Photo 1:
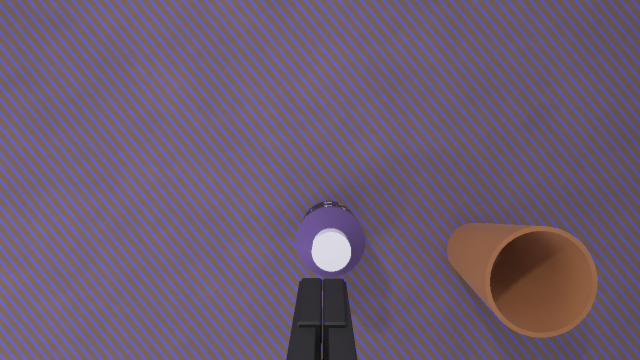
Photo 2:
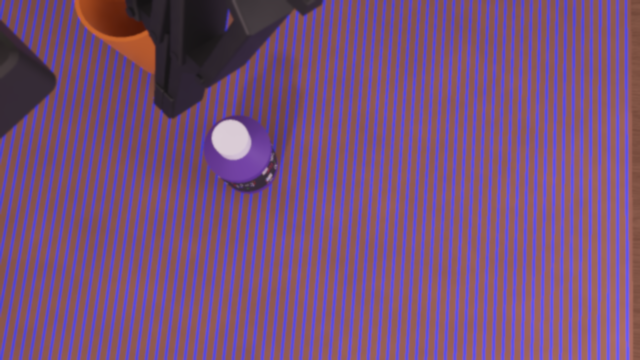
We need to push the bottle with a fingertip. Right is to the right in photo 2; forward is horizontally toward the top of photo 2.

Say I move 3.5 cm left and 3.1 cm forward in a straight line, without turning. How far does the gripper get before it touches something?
All the way
